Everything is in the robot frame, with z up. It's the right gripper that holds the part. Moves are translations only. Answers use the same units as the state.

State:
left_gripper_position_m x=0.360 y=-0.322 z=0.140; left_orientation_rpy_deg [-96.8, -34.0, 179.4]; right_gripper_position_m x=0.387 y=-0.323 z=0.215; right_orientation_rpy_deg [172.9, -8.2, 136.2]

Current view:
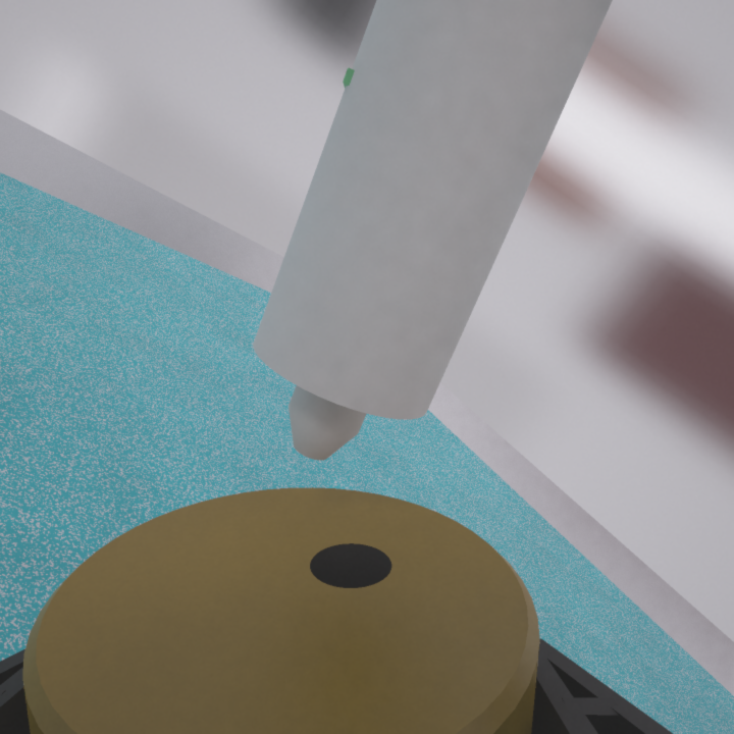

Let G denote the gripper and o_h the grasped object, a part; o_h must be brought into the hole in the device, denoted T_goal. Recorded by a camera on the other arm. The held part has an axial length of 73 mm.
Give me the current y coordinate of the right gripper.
-0.323
